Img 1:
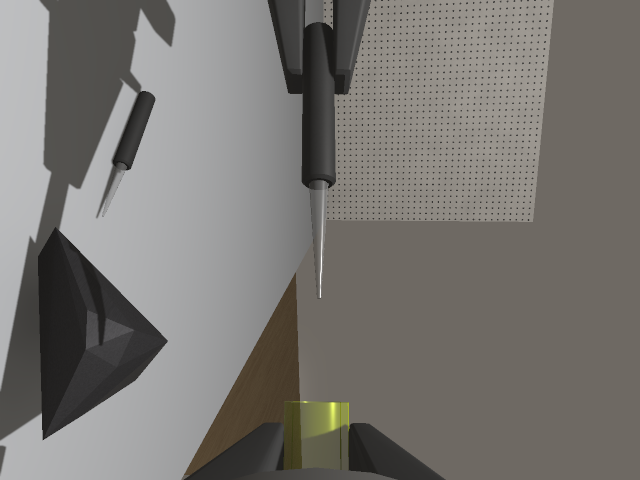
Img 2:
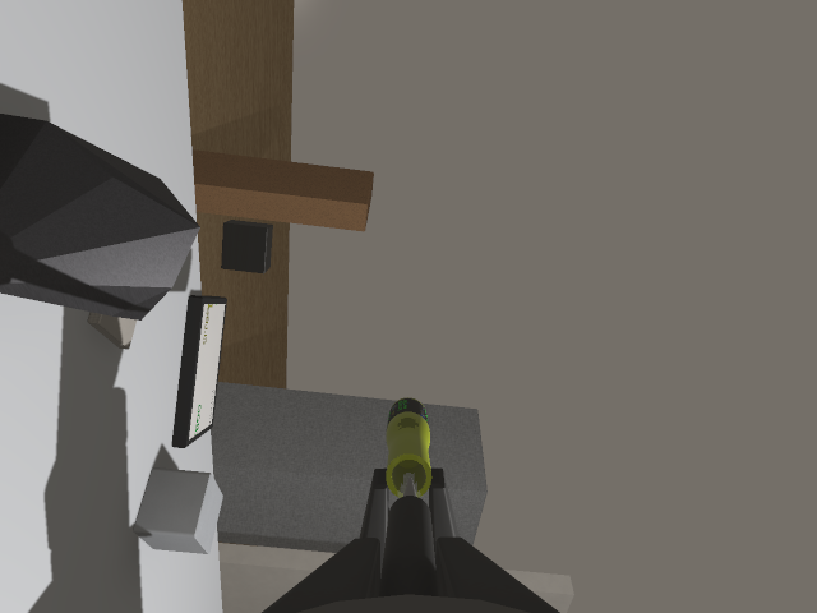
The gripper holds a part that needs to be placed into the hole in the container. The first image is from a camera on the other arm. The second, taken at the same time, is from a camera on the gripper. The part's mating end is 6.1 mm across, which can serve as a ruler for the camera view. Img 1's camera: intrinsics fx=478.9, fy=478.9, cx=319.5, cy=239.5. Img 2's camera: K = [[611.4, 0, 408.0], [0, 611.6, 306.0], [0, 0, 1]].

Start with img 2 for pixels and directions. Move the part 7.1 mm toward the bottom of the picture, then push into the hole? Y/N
Yes. It's already straight, so go ahead.
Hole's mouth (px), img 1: (316, 401)
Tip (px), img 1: (319, 298)
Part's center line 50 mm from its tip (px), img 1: (318, 146)
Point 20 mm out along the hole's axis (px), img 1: (317, 324)
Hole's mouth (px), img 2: (408, 476)
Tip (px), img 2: (410, 478)
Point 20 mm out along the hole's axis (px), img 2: (409, 493)
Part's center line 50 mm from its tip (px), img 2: (409, 534)
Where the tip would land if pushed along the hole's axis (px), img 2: (409, 457)
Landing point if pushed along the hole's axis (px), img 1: (318, 401)

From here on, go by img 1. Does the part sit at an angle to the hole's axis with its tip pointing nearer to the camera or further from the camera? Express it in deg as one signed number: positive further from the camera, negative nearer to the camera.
-0.9

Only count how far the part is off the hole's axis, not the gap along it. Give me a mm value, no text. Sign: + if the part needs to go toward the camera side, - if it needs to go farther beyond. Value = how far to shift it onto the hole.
7.1

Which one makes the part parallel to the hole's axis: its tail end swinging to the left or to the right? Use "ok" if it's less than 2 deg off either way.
ok

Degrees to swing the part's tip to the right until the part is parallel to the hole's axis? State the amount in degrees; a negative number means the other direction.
-0.6
